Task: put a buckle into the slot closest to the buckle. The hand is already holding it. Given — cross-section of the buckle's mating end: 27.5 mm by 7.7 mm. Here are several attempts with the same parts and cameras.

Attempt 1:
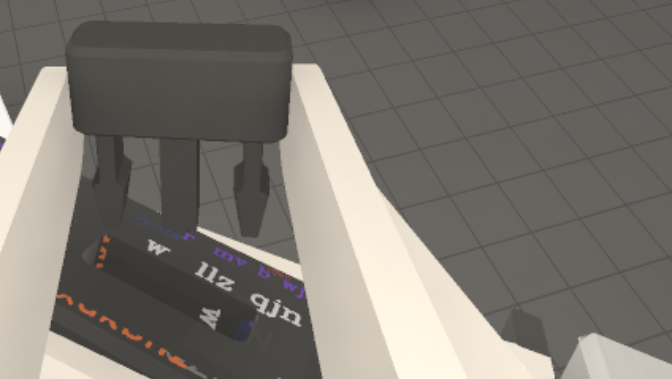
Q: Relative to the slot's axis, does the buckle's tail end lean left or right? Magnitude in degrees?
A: left, 14°

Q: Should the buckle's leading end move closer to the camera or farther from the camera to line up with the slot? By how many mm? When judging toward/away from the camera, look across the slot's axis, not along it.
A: closer, 5 mm

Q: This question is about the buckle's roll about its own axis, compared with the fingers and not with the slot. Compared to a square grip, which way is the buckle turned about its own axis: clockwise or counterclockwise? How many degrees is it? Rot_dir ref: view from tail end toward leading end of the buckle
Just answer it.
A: clockwise, 5°

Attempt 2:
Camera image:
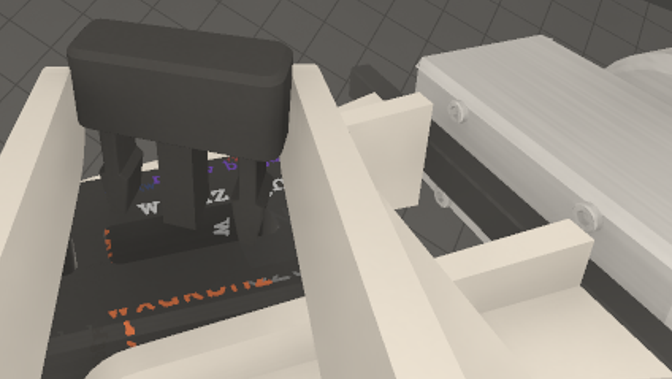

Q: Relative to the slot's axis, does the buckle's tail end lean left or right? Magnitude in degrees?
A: left, 2°

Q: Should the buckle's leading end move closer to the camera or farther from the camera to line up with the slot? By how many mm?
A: 0 mm

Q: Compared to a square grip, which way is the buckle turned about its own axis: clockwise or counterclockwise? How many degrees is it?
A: clockwise, 18°

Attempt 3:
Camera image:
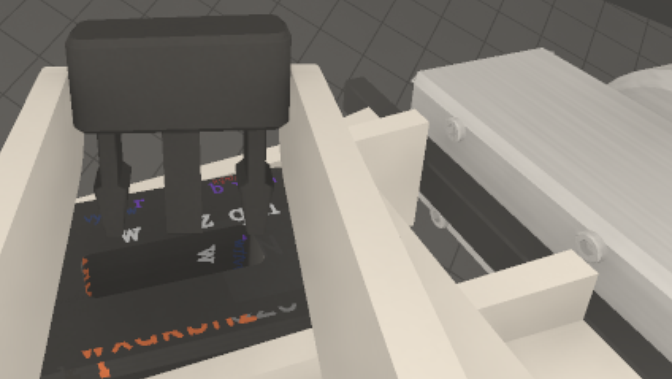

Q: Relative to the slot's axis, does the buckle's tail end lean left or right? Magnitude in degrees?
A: left, 1°

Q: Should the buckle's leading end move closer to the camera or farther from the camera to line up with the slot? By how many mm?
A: closer, 2 mm

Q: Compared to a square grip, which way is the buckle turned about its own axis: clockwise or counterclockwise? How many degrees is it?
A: 0°

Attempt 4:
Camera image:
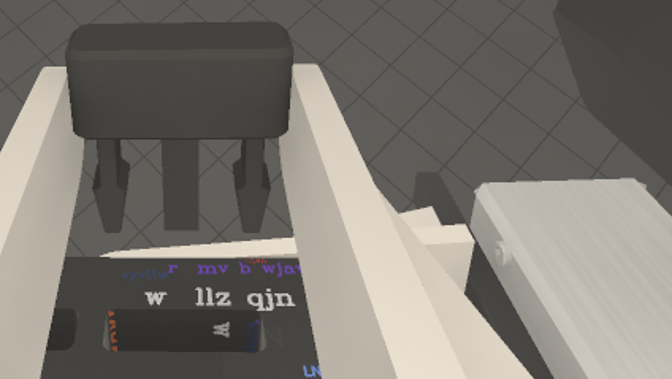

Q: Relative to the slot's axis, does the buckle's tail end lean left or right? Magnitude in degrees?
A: 0°

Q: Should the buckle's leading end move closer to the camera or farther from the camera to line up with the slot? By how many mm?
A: 0 mm

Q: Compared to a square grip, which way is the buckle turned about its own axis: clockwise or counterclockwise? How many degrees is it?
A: 0°

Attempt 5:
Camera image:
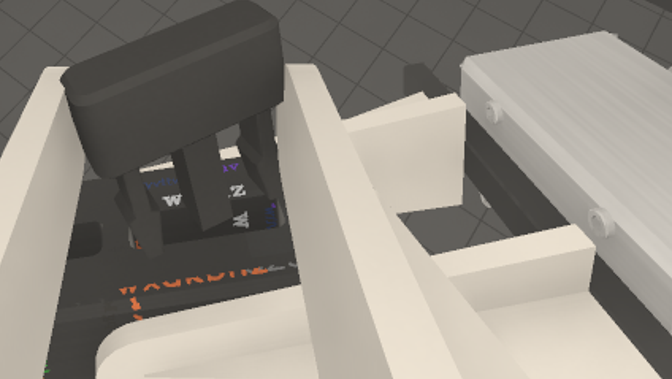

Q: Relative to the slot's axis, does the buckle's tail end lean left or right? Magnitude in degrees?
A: left, 4°

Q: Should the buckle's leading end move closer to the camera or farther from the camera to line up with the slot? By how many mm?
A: farther, 11 mm

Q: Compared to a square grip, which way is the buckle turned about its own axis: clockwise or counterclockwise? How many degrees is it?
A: counterclockwise, 25°

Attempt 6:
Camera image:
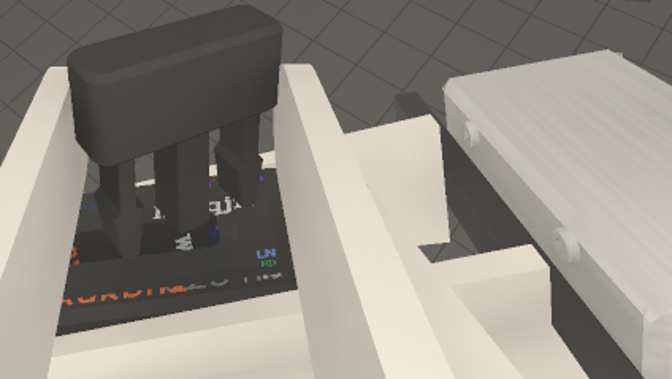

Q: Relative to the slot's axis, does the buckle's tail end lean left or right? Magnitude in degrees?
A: right, 8°

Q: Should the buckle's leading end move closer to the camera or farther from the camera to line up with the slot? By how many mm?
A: farther, 8 mm

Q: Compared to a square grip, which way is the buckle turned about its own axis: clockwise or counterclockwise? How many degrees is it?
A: counterclockwise, 32°
